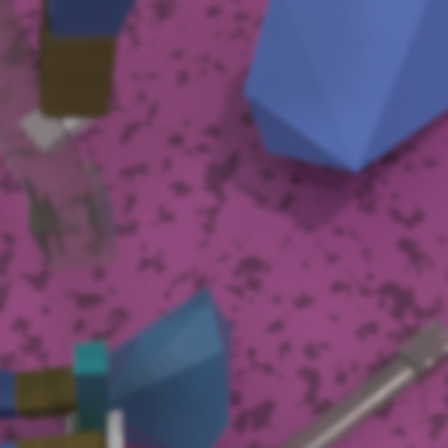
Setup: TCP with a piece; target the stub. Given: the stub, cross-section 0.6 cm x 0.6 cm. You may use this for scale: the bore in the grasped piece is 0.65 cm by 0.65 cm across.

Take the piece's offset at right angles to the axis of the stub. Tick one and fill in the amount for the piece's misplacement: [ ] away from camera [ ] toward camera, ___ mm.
Away from camera, 7.4 mm
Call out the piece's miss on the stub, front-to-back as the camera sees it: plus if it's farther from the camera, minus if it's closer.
+7.4 mm
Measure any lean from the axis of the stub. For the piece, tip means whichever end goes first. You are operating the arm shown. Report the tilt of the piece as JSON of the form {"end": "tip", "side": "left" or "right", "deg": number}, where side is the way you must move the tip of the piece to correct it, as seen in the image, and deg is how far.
{"end": "tip", "side": "left", "deg": 10.4}
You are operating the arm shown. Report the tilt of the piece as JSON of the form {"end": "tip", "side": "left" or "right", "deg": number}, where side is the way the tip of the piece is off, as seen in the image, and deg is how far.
{"end": "tip", "side": "right", "deg": 10.4}
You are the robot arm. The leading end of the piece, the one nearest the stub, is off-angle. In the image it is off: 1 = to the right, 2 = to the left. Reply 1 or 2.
1
